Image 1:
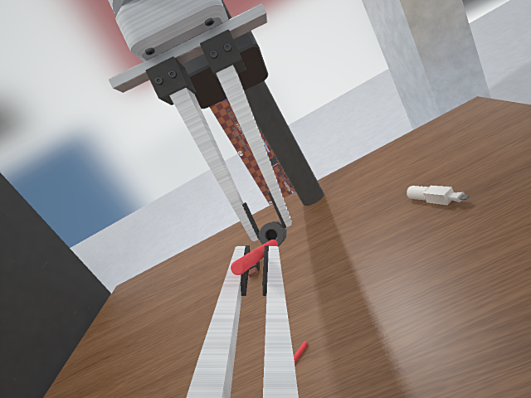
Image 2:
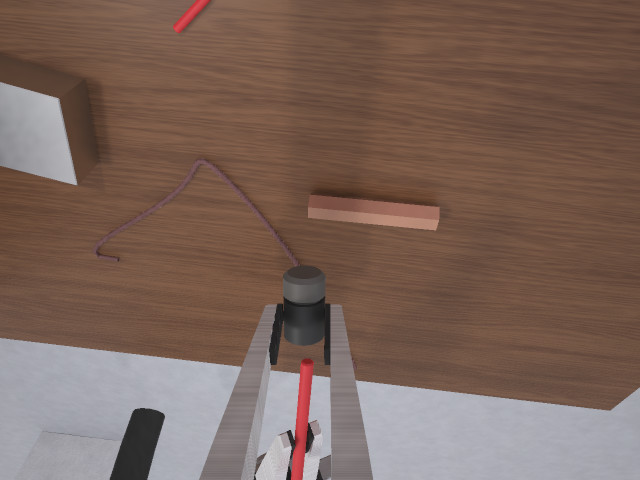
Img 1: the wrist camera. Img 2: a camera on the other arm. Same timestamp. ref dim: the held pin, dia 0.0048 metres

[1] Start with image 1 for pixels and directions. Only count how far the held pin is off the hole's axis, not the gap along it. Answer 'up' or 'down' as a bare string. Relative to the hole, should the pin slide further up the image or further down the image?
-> up
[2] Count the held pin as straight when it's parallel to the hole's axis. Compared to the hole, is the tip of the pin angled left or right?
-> Right.
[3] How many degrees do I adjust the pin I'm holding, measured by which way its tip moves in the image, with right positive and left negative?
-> -4°
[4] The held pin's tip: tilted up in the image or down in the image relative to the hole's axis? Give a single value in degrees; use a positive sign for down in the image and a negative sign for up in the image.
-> -1
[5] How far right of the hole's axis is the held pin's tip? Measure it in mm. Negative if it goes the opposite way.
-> +3
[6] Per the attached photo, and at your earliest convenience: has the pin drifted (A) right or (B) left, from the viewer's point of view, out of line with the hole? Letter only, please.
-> A
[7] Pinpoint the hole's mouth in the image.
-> (271, 235)
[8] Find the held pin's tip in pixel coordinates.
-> (273, 244)
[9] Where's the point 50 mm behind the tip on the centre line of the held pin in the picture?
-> (248, 260)
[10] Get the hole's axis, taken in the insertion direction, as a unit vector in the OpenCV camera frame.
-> [0.11, 0.03, 0.99]
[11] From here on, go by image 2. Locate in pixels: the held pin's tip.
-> (307, 361)
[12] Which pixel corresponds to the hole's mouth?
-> (304, 334)
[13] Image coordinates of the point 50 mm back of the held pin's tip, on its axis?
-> (298, 465)
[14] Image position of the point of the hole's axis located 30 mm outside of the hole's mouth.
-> (303, 404)
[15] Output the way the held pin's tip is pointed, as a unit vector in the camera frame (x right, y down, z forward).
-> [0.09, -0.95, -0.31]
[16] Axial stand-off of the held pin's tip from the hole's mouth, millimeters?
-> 14 mm
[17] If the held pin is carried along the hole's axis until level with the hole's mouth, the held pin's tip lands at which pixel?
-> (307, 328)
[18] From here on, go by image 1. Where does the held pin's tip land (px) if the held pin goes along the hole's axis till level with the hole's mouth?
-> (276, 241)
